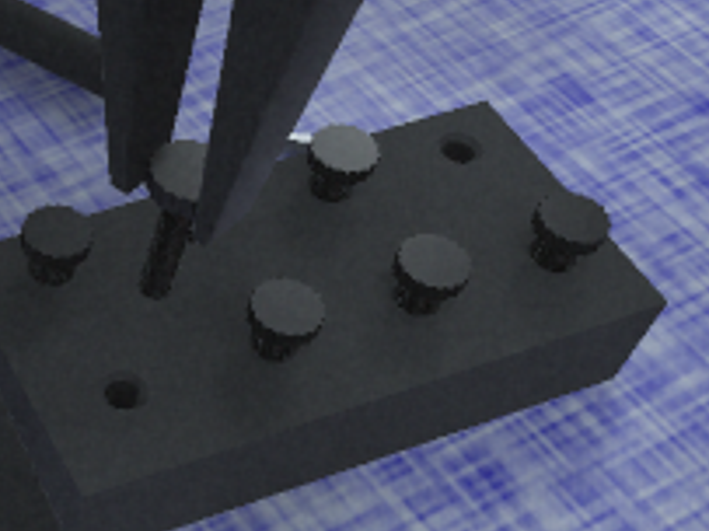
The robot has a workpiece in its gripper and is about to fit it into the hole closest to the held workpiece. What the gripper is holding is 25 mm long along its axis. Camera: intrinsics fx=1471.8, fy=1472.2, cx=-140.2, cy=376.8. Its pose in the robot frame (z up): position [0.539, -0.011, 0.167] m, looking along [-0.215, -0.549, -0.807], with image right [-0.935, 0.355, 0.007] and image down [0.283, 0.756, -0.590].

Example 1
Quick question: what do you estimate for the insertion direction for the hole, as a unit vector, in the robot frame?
[0.00, 0.00, -1.00]
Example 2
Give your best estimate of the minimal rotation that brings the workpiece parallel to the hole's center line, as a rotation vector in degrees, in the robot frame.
[0, 3, 0]
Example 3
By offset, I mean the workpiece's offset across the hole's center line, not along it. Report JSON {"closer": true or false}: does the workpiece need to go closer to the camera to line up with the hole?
{"closer": true}
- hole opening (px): (124, 390)
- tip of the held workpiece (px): (153, 288)
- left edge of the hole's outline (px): (106, 386)
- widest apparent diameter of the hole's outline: 37 px
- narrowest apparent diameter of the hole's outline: 29 px
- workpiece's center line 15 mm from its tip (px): (176, 218)
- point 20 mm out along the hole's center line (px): (144, 313)
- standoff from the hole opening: 25 mm
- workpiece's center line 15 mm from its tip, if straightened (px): (171, 219)
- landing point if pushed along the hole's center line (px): (128, 386)
